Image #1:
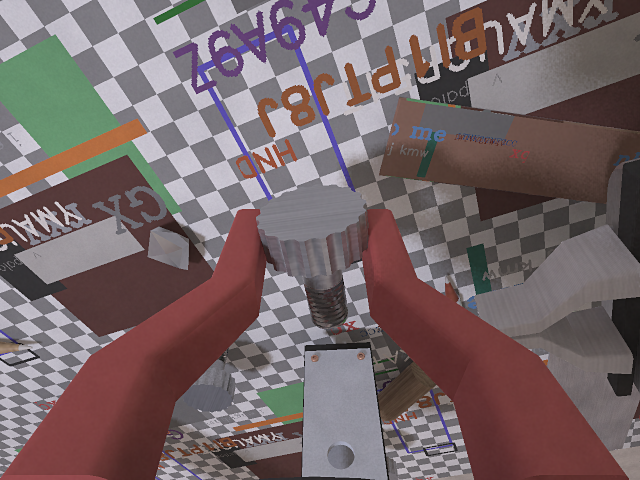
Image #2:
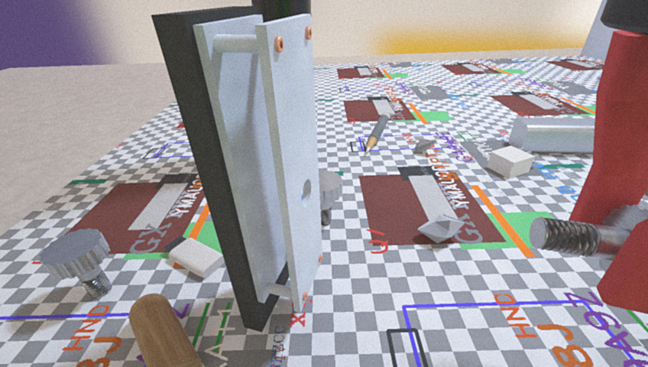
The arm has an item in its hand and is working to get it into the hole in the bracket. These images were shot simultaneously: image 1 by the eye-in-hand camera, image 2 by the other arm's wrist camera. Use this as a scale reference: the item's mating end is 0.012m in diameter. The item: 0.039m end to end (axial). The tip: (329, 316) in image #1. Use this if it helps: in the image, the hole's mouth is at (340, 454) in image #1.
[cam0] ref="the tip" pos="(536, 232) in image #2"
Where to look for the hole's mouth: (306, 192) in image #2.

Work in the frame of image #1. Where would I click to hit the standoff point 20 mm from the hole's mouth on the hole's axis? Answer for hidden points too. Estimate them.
(339, 432)

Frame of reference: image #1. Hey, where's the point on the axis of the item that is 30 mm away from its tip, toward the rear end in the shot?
(315, 237)

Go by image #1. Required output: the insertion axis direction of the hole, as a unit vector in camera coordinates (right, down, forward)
[0.08, 0.79, 0.61]

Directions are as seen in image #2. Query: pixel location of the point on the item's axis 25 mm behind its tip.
(616, 244)

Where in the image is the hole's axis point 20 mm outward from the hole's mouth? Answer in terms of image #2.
(352, 199)

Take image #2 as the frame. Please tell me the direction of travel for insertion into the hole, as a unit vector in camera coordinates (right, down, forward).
[-0.96, -0.13, 0.26]

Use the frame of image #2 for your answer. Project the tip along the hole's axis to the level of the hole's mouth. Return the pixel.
(306, 197)

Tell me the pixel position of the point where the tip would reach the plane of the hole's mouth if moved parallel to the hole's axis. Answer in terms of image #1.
(340, 449)

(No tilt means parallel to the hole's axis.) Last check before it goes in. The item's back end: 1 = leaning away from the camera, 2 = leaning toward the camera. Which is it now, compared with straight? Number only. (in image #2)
1

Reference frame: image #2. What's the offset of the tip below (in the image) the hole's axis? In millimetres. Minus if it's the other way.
1.9

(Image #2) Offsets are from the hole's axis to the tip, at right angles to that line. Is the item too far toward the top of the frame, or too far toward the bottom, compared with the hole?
Too far toward the bottom

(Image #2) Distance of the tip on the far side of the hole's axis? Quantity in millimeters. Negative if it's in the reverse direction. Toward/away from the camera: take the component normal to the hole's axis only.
1.4

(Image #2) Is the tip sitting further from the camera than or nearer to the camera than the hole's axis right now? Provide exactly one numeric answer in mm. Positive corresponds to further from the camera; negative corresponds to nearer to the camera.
1.4
